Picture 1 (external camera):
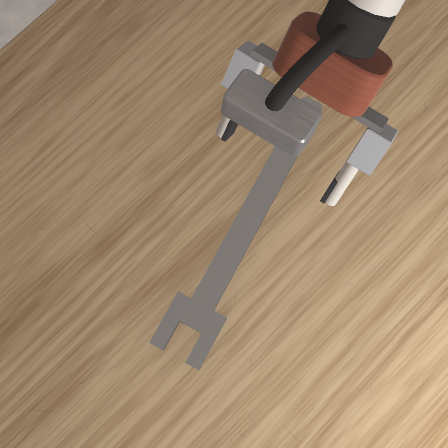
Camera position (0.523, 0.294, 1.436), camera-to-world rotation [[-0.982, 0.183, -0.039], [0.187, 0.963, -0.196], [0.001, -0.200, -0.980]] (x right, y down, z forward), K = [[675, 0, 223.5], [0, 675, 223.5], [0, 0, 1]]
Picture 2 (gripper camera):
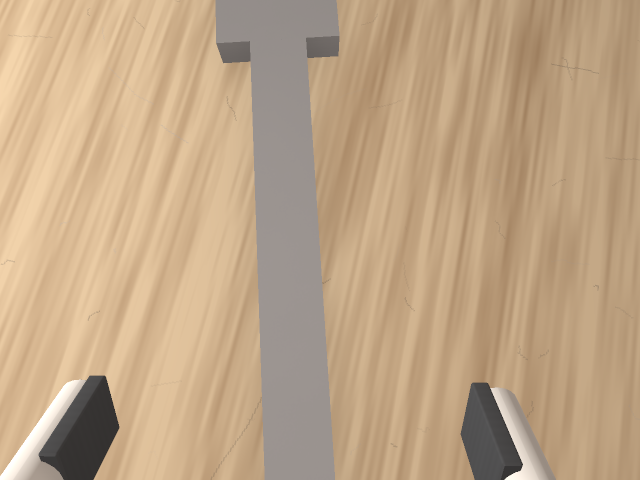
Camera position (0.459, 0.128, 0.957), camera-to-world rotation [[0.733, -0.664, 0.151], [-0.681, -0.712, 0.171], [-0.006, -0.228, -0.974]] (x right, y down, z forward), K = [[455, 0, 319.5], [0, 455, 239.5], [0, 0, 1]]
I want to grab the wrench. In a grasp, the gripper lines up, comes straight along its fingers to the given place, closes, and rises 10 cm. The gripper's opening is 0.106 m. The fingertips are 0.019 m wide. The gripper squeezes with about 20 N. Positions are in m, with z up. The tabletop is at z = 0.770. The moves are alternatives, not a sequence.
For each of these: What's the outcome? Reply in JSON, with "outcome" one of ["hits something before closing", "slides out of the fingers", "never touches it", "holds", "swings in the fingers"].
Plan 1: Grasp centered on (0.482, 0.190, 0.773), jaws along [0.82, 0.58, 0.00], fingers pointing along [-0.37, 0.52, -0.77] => {"outcome": "hits something before closing"}
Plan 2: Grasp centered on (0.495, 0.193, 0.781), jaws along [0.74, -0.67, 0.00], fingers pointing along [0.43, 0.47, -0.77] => {"outcome": "holds"}
